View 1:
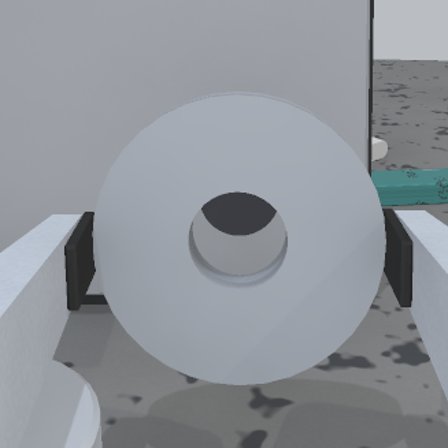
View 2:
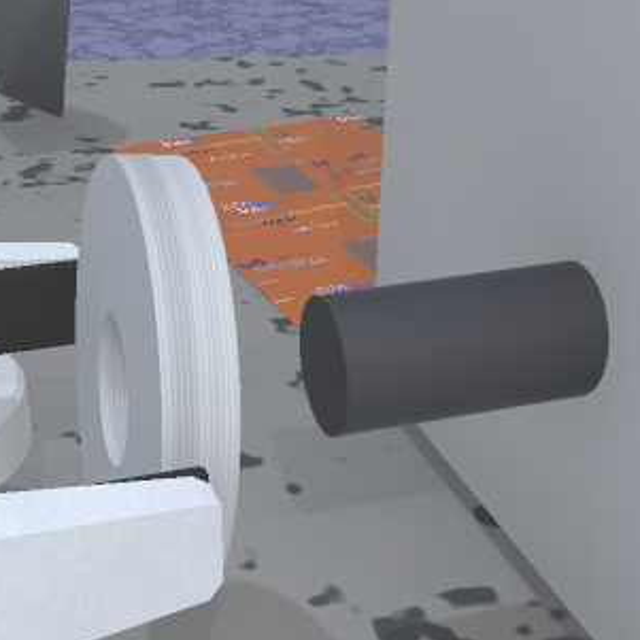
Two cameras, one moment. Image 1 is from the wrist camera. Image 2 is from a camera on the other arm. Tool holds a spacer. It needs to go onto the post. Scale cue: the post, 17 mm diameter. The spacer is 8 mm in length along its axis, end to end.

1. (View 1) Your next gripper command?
Swing the spacer's rear end 2 deg right and 6 deg farther from the camera, pivoting on its leading end. Then slide it straight on.
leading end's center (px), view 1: (239, 228)
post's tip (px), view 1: (239, 197)
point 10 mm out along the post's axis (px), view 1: (239, 214)
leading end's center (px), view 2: (181, 387)
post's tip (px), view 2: (322, 367)
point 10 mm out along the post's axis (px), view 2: (242, 379)
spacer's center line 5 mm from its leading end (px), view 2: (138, 389)
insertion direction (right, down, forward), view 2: [0.95, -0.18, 0.25]
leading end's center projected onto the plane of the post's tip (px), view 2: (322, 366)
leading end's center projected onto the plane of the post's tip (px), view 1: (238, 197)
